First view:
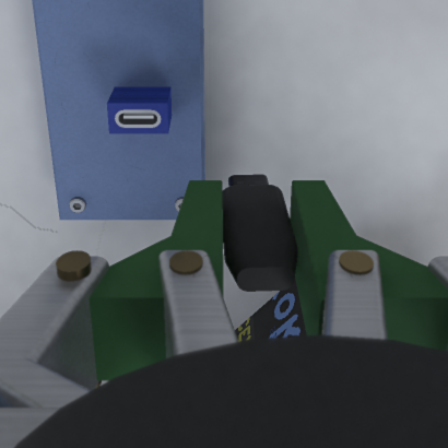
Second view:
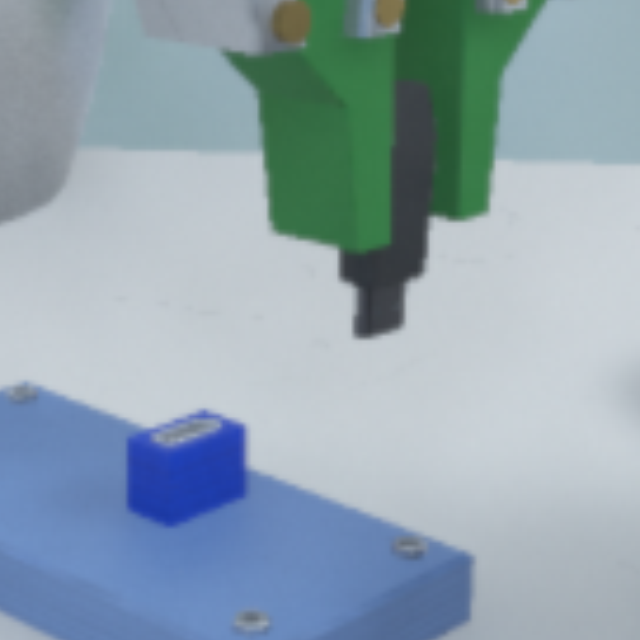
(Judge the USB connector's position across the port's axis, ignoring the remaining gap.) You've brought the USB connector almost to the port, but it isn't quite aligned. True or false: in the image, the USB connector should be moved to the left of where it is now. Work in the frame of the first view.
True

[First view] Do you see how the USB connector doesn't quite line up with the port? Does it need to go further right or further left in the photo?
It needs to go further left.

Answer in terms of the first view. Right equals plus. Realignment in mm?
-25 mm

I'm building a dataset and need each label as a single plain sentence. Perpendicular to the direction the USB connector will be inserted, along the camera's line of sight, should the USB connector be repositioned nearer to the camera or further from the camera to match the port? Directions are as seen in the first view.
It should be repositioned nearer to the camera.

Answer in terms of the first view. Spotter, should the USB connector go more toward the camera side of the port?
Yes

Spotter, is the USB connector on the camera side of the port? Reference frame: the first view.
No

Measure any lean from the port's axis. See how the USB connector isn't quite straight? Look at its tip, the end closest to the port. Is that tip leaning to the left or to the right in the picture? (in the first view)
Left
